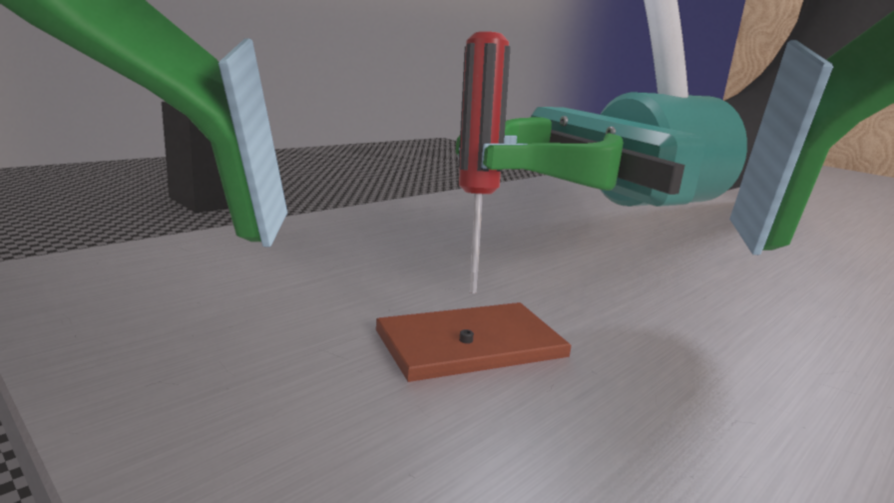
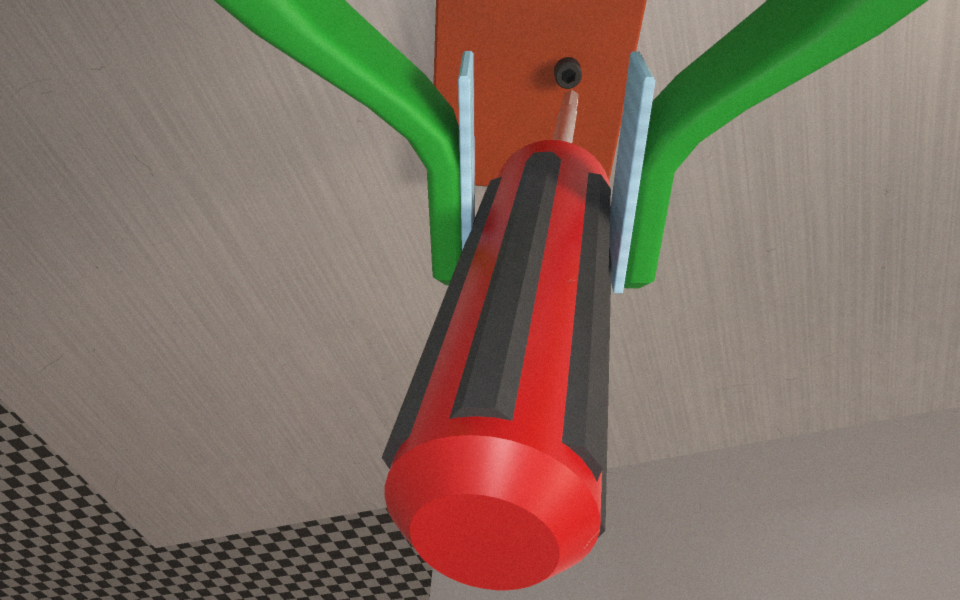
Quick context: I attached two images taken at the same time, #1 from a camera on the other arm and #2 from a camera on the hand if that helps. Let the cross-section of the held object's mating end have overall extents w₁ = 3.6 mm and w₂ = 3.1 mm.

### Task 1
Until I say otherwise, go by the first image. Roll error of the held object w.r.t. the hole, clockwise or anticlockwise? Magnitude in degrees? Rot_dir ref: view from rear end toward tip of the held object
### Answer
4° anticlockwise
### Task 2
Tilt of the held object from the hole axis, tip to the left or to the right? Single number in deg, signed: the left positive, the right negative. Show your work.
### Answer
Tip at (472, 292)
50 mm back along its center line: (479, 183)
If it were straight, that would be at (483, 185)
The difference has a component of 4.7 px to the left
At about 2.3 px/mm, that's 4.7 / 2.3 = 2.0 mm
Its rear end leans asin(2.0 / 50) = 2° that way, so its tip points to the right
Answer: -2
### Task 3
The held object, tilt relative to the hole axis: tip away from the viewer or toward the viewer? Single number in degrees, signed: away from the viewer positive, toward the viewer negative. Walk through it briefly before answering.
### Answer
If it were straight, the held object would be seen about 67° from end-on
It's seen about 75° from end-on
Its rear end leans 75 - 67 = 8° away from the viewer, so its tip points toward the viewer
Answer: -8
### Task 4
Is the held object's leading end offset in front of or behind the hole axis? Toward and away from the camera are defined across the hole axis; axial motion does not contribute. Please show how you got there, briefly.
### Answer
The first image: tip at (472, 292), hole at (466, 332)
The second image: tip at (571, 97), hole at (568, 76)
Let g be the gap along the axis, d the offset away from the first image's camera, and s the offset to the right in the first image
s ≈ 1.0 mm
In the first image it looks 18.0 mm out along the axis: 0.89 g + 0.46 d = 18.0
In the second image it looks 4.4 mm out along the axis: 0.33 g - 0.71 d - 0.63 s = 4.4
Solving: g = 19.3 mm, d = 1.9 mm
Answer: behind
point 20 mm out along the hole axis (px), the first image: (470, 292)
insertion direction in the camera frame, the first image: [-0.08, 0.94, 0.33]
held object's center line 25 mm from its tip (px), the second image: (562, 139)
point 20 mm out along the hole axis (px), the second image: (575, 106)
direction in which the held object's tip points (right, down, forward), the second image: [0.18, -0.55, 0.81]
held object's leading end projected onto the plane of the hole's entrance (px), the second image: (564, 68)
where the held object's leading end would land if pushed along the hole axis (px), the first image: (469, 330)
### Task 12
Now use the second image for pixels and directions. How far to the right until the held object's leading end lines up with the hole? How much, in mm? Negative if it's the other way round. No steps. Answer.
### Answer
0.5
